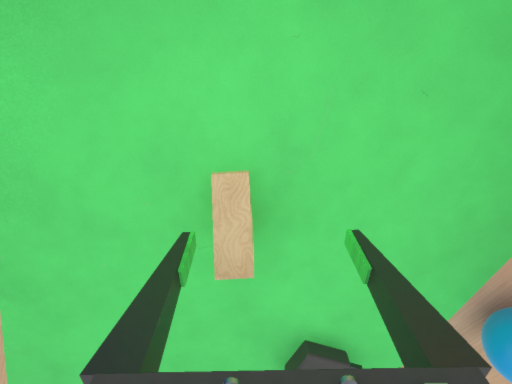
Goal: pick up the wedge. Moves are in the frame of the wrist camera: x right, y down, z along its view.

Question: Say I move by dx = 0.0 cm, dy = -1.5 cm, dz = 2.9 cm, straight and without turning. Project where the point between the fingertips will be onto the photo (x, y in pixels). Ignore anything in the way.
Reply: (267, 208)

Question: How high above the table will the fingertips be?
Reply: -0.9 cm

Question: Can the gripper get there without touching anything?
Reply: No.

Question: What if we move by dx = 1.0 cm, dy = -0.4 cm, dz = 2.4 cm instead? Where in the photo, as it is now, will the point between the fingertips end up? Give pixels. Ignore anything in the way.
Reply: (284, 225)

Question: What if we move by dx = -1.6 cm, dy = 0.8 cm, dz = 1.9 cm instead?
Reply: (244, 245)

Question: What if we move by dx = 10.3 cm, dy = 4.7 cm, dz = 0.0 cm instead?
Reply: (445, 316)

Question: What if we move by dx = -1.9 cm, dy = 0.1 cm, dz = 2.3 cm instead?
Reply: (241, 233)
